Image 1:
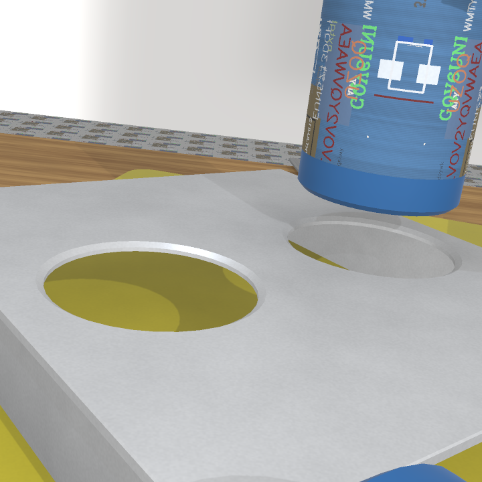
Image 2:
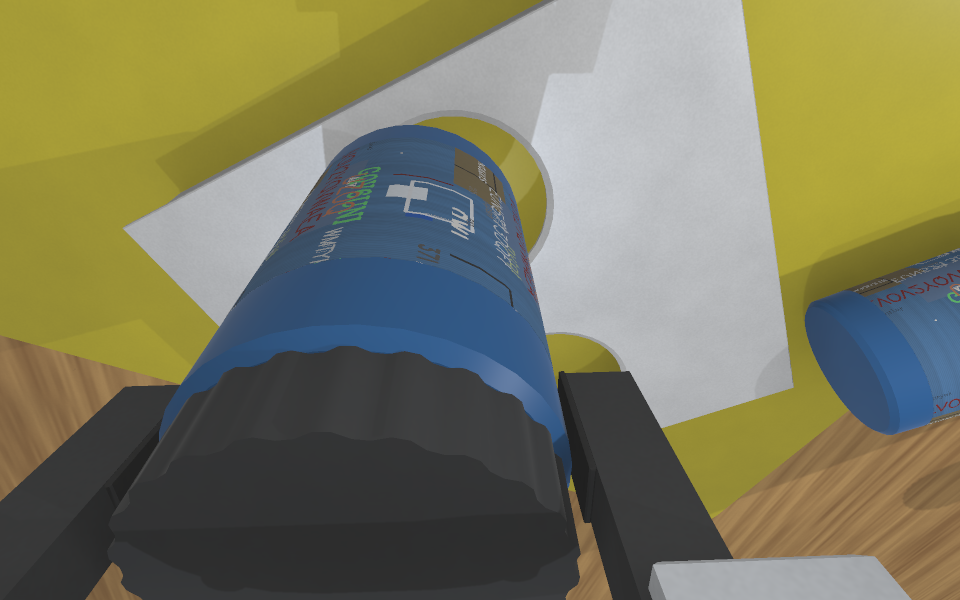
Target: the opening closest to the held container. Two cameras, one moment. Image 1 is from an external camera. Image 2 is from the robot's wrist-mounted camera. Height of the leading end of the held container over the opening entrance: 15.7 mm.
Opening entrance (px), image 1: (370,243)
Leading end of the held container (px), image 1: (376,193)
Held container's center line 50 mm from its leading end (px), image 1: (402,49)
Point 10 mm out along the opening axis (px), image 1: (375,216)
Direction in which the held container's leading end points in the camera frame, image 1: [-0.11, 0.94, 0.32]
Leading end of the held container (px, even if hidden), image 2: (418,225)
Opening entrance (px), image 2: (455,213)
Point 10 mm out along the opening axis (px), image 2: (454,227)
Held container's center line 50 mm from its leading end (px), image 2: (399,335)
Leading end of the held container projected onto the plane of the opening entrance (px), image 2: (422,203)
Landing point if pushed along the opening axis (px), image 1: (368,234)
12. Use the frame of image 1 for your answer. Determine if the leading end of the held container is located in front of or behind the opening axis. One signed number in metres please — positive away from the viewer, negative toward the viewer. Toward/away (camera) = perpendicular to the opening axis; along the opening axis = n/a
0.0107
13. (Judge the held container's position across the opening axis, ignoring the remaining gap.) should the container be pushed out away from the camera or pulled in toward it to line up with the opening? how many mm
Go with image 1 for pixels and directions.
pulled in toward the camera, 10.7 mm
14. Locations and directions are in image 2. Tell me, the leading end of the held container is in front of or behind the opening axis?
In front
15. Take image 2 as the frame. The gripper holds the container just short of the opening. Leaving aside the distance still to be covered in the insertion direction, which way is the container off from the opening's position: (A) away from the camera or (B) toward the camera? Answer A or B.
B
